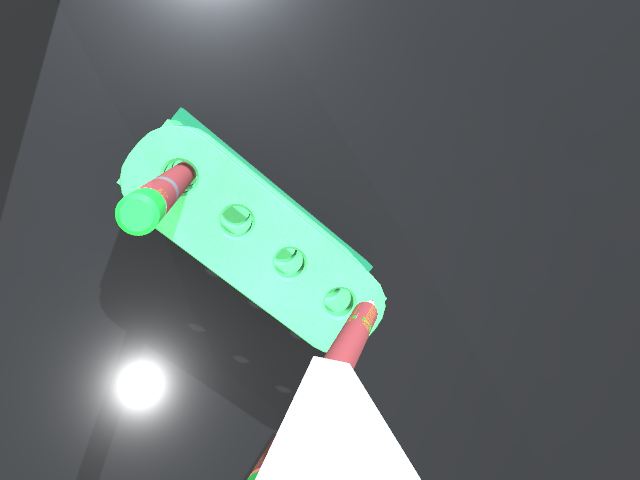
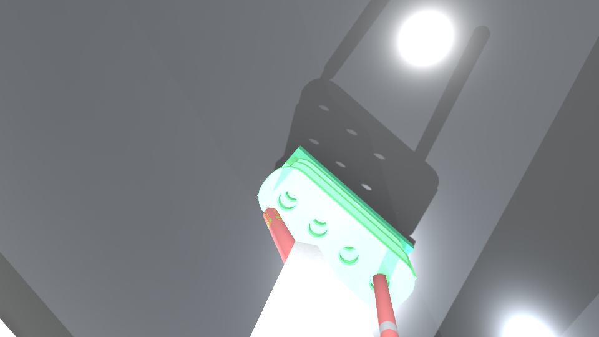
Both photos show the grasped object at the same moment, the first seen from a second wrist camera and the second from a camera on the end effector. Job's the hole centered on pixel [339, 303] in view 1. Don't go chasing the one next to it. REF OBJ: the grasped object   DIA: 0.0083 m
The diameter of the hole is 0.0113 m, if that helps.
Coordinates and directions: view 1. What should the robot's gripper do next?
Swing the grasped object's rear end 23° right and 2° toward the bottom of the picture, pivoting on its leading end. Move the grasped object 11 mm left and 3 mm toward the bottom of the picture. Then guide it straight in.

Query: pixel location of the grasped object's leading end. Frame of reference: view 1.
x=372, y=300

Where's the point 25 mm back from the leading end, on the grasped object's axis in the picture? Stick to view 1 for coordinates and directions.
x=361, y=321

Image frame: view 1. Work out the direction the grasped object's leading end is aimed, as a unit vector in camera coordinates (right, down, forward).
[0.24, -0.16, 0.96]

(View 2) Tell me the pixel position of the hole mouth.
x=287, y=200

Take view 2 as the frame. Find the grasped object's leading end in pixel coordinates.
x=266, y=206

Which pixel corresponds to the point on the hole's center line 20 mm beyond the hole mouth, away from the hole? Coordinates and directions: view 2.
x=280, y=209

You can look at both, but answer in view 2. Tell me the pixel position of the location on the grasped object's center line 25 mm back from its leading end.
x=273, y=220

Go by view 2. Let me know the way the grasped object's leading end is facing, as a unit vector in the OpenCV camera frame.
[-0.24, -0.17, 0.96]

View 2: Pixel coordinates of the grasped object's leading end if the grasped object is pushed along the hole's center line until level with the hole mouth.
x=269, y=204

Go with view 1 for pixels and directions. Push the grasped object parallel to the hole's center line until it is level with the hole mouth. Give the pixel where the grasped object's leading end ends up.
x=368, y=295

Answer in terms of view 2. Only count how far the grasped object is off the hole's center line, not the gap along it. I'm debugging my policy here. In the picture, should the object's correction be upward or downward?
Upward

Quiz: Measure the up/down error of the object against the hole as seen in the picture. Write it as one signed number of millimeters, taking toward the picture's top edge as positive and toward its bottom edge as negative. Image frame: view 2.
-3 mm
